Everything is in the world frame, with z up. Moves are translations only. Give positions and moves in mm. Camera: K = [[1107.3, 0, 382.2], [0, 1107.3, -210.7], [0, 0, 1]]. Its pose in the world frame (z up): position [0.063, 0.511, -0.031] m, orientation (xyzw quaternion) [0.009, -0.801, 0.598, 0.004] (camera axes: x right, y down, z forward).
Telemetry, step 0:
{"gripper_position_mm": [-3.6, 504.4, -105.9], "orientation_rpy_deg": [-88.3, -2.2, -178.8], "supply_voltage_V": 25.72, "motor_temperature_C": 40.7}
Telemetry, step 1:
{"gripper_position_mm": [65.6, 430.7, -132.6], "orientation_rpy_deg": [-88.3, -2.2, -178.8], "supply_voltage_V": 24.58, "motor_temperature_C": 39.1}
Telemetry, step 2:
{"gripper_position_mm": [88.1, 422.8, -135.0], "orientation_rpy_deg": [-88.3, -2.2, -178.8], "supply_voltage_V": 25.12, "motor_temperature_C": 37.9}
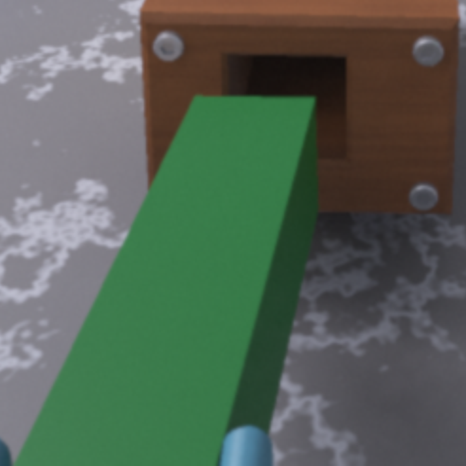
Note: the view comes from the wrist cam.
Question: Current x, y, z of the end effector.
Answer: [88.1, 422.8, -135.0]
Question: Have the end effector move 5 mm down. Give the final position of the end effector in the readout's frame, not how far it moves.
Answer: [88.1, 422.8, -140.0]
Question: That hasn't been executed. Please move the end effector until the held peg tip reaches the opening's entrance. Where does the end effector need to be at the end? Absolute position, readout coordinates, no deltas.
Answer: [84.6, 407.4, -137.0]
